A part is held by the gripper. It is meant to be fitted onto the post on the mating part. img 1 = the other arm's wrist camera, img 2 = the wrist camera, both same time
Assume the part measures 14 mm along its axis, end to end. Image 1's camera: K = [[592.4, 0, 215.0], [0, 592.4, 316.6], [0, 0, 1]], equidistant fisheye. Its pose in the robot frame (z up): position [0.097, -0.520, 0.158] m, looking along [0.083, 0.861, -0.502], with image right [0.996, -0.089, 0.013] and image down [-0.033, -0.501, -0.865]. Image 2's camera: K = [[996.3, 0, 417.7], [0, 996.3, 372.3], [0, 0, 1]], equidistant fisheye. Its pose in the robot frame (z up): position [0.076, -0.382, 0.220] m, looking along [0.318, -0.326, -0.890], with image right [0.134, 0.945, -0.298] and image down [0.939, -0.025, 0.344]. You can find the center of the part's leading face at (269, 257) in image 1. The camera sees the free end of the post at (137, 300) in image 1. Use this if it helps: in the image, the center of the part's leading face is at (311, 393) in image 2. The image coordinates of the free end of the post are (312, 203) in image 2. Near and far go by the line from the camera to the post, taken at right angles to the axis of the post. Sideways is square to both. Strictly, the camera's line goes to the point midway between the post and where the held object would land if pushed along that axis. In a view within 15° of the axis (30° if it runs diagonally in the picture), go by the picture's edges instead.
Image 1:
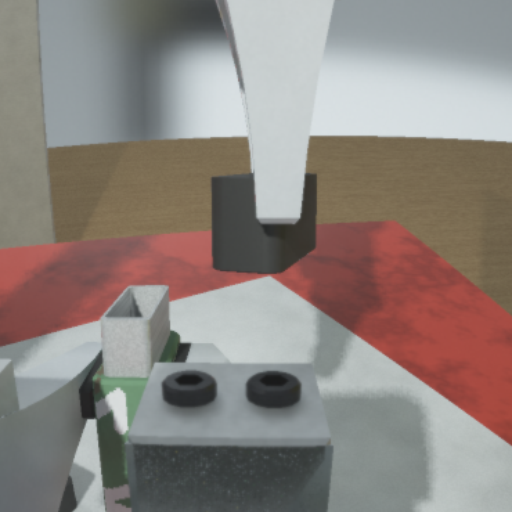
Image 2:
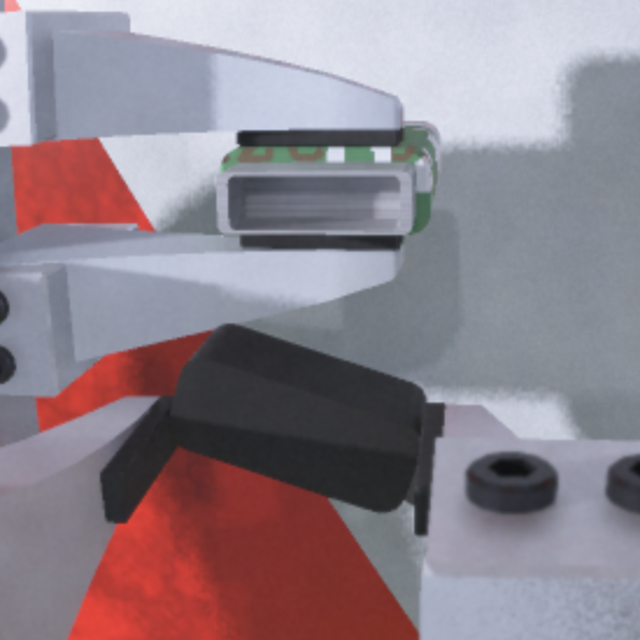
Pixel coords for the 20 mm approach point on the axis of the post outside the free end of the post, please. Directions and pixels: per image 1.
(133, 181)

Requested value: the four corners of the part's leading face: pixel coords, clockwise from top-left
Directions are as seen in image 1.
(206, 270), (260, 244), (318, 247), (280, 275)

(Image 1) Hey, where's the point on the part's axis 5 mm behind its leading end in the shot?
(269, 227)

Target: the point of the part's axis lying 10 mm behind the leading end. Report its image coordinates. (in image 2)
(297, 425)

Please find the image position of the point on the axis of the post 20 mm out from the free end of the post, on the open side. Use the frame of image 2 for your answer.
(283, 234)

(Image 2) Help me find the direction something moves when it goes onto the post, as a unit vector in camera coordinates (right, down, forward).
[0.05, -0.33, 0.94]

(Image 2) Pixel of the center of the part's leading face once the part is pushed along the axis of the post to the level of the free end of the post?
(319, 374)

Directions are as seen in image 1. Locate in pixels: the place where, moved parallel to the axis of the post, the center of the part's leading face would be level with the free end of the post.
(268, 300)

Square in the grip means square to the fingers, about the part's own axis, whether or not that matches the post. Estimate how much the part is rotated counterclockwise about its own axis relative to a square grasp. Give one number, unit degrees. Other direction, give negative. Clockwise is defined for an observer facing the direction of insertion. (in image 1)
-18

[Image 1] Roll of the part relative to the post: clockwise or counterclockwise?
clockwise

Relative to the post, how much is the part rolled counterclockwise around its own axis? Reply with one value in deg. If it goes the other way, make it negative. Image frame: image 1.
-18

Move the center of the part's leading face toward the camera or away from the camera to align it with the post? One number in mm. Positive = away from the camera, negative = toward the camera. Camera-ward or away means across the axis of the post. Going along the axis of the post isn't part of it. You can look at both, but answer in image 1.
1.3

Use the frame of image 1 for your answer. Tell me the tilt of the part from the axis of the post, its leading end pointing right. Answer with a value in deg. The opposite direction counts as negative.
0

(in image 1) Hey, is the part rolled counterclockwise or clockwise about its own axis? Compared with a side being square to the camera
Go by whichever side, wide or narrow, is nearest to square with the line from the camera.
clockwise
